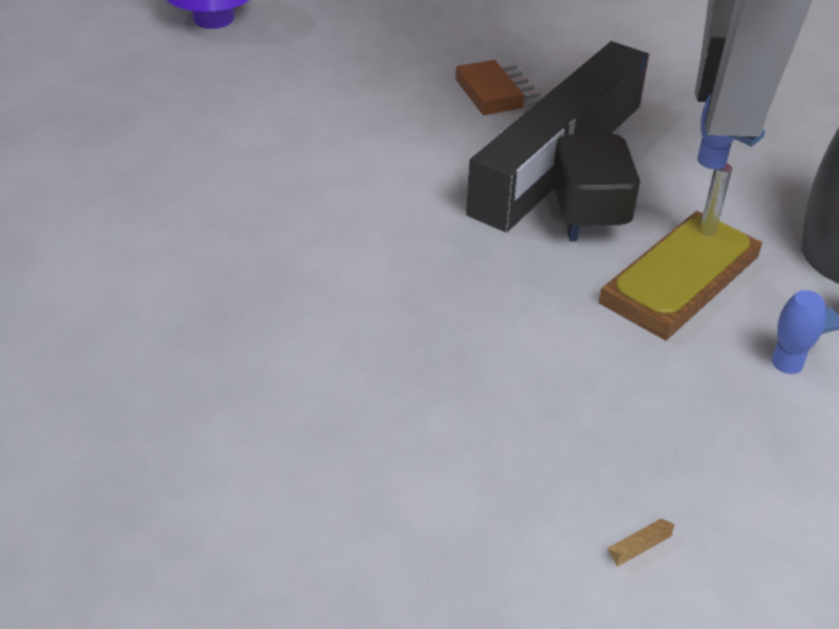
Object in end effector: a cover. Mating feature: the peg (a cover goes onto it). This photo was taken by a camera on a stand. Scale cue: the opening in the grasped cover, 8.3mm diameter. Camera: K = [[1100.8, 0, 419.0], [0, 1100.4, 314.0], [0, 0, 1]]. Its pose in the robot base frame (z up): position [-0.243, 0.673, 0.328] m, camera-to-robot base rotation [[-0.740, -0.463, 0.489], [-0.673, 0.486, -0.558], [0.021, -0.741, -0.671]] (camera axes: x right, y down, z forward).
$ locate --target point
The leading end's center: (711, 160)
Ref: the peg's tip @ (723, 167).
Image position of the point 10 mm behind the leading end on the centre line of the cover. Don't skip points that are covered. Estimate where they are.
(716, 142)

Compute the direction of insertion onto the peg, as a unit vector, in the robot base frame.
[0.00, 0.00, -1.00]

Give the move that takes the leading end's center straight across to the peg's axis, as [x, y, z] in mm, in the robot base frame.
[-6.2, 0.0, 0.0]

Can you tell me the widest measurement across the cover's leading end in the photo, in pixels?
30

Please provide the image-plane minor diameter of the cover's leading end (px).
17

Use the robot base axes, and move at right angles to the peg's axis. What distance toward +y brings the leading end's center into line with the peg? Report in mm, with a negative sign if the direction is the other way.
0.0

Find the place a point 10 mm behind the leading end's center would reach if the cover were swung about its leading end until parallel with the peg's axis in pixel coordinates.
(716, 142)

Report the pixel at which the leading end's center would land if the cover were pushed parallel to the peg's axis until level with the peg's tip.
(711, 161)

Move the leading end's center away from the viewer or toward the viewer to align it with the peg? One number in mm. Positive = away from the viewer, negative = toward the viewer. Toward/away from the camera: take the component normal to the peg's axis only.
-2.5

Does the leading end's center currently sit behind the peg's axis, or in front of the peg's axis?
Behind

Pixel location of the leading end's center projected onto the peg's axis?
(723, 166)

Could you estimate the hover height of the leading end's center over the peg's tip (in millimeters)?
0.4

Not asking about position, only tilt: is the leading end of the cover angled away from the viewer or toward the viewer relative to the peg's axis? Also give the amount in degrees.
2° away

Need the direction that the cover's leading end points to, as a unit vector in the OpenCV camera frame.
[-0.02, 0.71, 0.70]

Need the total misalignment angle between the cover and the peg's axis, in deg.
2
